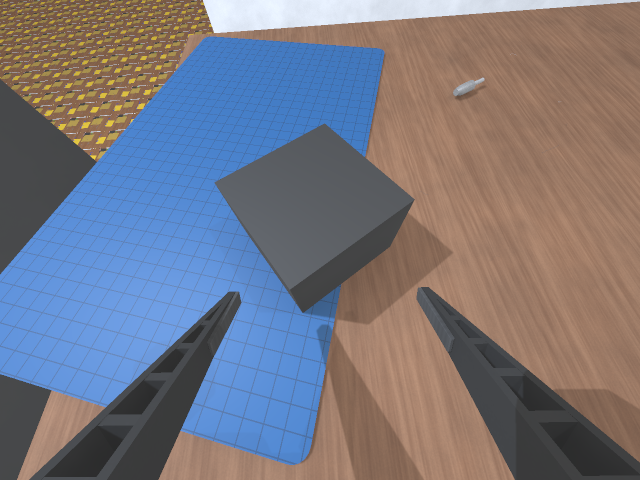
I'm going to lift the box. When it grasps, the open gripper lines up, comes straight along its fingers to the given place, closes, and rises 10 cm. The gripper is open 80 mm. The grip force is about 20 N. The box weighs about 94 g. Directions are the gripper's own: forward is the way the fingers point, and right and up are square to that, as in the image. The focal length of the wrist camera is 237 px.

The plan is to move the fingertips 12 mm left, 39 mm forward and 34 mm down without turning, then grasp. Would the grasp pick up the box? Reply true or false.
false

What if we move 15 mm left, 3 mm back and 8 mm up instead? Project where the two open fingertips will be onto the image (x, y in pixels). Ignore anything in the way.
[201, 288] and [386, 283]

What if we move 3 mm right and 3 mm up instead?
[245, 290] and [424, 286]

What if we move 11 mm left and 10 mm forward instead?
[224, 285] and [386, 281]

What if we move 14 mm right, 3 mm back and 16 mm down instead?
[274, 327] and [445, 324]
